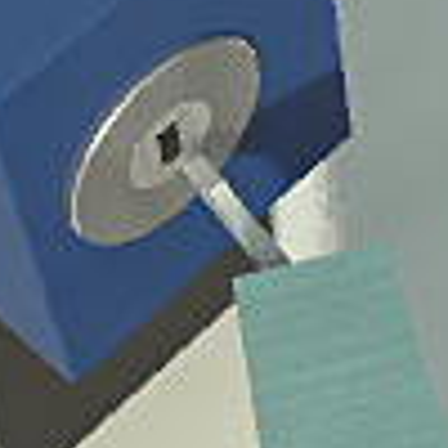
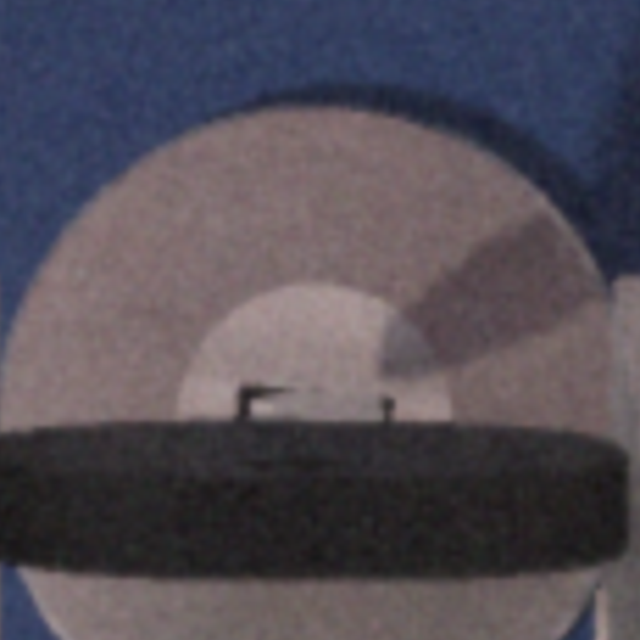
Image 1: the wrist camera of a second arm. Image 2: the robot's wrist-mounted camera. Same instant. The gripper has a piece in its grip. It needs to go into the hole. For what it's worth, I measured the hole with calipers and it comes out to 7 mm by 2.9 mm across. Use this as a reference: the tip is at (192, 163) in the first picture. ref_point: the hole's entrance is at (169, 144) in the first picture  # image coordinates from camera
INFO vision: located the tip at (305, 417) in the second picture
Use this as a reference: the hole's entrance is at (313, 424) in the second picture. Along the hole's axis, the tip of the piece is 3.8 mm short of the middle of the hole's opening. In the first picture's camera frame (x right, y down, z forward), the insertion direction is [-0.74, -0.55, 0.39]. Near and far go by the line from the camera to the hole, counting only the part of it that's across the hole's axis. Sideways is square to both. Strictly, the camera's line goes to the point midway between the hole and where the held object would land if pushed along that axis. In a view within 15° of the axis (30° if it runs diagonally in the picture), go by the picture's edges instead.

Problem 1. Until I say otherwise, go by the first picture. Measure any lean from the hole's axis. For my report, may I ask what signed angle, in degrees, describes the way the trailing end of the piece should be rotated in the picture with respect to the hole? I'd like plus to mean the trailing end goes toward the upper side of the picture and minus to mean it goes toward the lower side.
+10°
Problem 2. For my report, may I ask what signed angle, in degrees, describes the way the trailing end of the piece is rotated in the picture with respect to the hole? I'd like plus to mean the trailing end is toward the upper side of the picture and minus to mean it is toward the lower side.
-10°
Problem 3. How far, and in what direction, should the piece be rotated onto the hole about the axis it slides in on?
5 degrees clockwise
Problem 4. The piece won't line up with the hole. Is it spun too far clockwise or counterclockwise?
It's spun 5° too far counterclockwise.
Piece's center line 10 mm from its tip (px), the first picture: (245, 227)
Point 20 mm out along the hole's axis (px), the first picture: (293, 248)
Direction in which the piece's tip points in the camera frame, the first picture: [-0.63, -0.68, 0.36]
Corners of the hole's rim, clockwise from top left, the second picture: (238, 383), (395, 397), (388, 464), (231, 450)
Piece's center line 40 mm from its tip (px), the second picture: (303, 519)
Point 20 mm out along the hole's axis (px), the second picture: (265, 388)
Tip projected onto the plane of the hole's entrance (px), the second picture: (313, 423)
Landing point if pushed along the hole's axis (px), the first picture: (169, 144)
